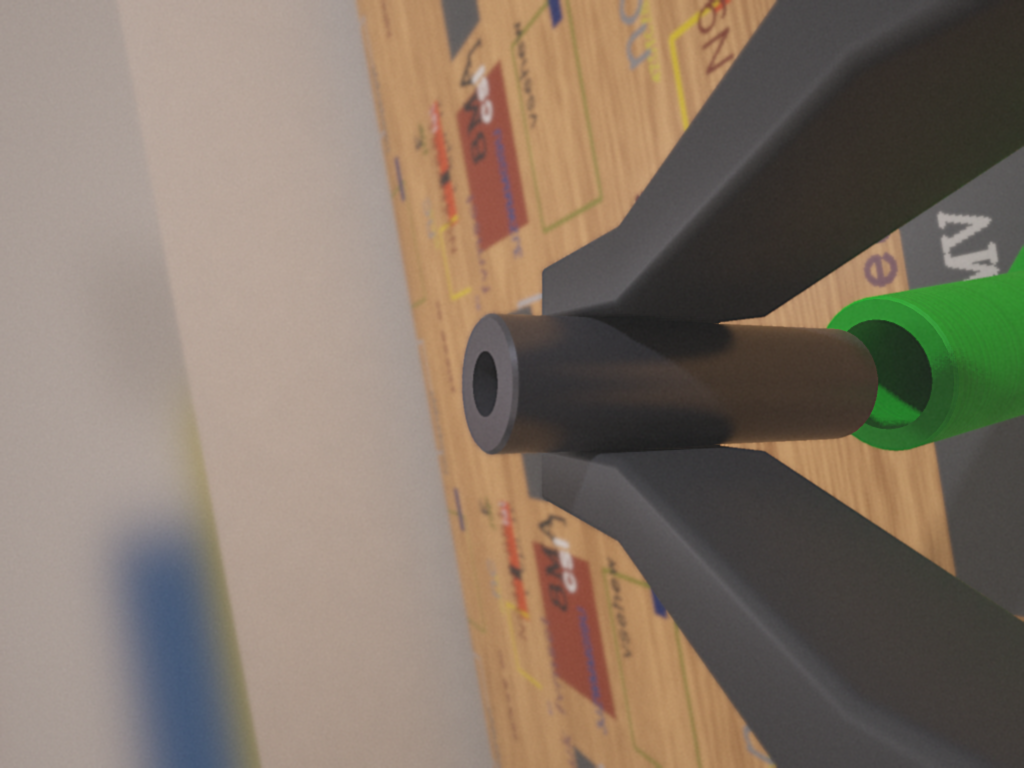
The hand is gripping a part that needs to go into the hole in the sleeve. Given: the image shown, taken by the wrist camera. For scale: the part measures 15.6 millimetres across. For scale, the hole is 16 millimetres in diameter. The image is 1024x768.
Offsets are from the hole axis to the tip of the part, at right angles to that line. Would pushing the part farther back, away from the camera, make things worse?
Yes
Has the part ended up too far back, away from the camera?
Yes
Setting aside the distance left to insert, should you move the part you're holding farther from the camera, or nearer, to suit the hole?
Nearer
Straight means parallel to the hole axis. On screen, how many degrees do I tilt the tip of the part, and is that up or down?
9°, up
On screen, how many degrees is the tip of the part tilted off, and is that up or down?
9°, down
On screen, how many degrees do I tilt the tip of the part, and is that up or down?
9°, up
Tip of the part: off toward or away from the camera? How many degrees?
Away, 3°
